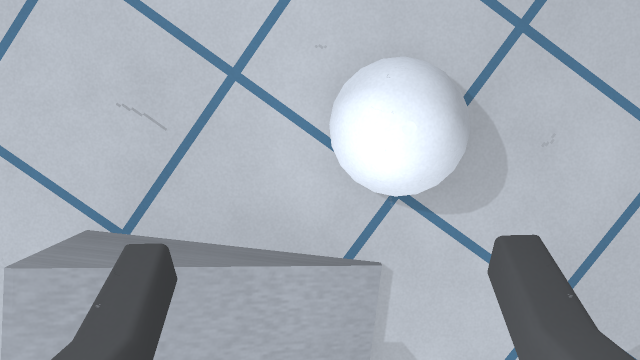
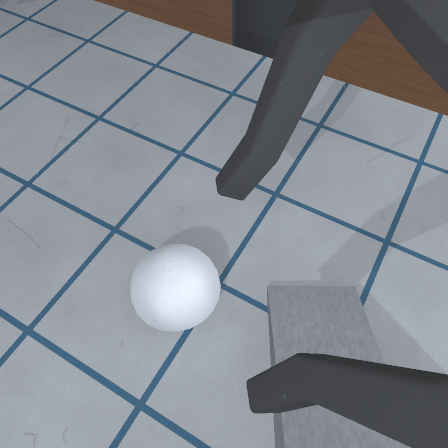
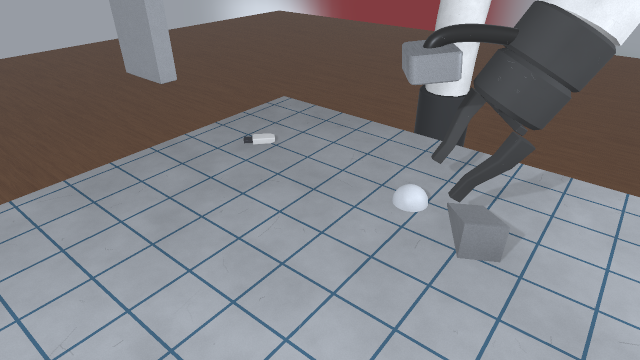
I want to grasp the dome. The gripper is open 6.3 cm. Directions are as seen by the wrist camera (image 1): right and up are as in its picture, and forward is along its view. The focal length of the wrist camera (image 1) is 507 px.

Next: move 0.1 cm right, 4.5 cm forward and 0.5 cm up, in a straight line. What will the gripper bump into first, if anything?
The solid steel wedge
